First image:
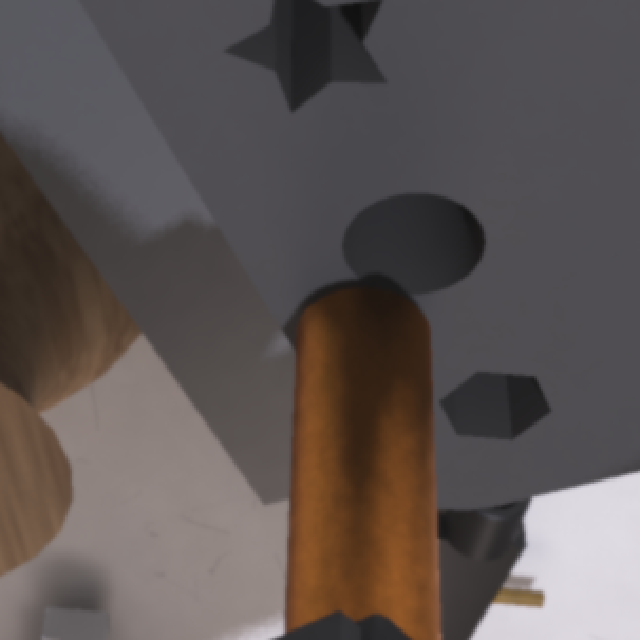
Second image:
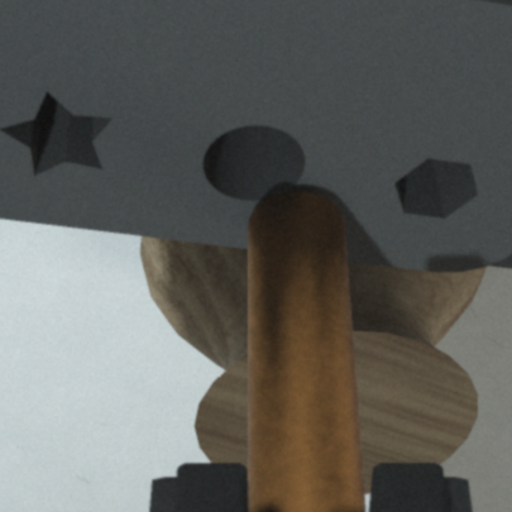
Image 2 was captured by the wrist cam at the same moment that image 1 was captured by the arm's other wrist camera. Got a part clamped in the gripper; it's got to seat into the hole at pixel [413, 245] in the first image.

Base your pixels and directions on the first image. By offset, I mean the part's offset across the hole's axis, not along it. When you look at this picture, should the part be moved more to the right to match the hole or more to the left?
right
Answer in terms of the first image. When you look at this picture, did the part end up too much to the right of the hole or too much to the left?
left
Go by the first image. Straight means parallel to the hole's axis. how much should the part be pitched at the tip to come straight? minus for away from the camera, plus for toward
+2°
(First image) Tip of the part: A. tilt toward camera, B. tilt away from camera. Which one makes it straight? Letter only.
A
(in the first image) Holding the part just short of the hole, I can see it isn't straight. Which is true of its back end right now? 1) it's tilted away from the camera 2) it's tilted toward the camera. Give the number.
2
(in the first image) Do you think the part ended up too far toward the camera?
No
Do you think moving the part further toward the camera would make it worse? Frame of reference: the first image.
No
